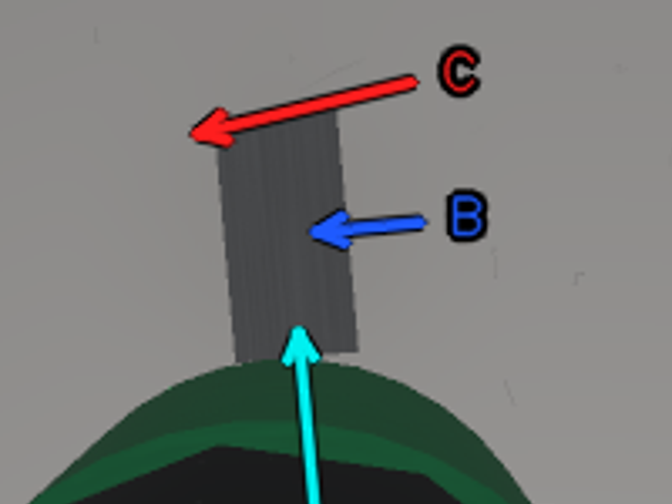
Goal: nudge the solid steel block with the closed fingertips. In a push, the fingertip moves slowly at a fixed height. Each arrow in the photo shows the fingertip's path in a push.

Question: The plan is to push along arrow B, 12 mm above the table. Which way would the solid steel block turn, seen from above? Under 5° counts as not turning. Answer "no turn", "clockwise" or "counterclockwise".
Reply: no turn

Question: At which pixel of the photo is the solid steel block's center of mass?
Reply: (289, 235)

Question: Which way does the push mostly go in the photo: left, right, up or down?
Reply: left

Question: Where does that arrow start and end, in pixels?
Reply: From (420, 222) to (317, 232)
